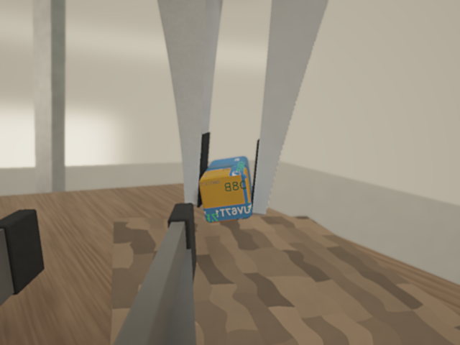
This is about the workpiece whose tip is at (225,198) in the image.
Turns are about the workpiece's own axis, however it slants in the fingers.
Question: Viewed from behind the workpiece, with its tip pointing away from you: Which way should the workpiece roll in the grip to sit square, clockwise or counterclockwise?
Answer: Counterclockwise

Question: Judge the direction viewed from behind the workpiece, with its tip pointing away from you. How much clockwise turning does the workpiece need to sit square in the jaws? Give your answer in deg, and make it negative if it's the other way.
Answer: -14

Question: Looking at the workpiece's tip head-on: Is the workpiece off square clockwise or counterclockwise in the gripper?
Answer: Counterclockwise

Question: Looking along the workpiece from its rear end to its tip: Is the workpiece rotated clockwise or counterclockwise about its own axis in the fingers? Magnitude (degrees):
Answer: Clockwise, 14°
